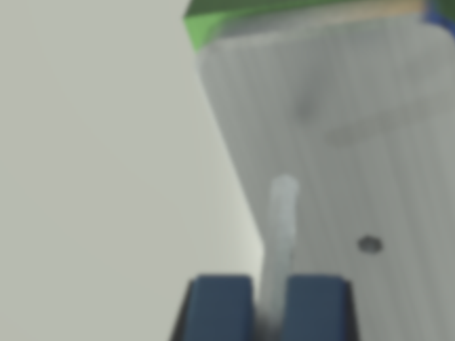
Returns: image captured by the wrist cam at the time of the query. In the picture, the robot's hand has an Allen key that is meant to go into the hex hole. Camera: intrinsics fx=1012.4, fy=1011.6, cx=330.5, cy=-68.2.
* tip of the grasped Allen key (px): (285,185)
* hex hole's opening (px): (370,245)
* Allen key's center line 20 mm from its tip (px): (277,263)
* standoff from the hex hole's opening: 8.8 mm
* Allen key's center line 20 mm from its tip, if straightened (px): (264,281)
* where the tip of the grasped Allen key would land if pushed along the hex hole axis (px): (293,148)
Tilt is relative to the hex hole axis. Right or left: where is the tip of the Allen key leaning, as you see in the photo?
left
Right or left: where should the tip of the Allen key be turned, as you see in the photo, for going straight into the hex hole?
right
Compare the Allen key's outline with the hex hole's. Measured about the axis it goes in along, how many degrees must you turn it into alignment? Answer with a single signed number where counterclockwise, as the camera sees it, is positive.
+13 degrees
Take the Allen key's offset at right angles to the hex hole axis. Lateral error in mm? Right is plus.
-16.1 mm
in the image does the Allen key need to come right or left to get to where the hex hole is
right
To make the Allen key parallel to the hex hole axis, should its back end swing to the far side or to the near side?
far side
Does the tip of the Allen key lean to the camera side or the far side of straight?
It leans to the far side, by 11°.
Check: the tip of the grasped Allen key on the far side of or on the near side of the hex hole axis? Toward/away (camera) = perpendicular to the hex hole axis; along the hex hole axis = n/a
near side
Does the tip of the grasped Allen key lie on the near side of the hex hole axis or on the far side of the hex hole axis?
near side
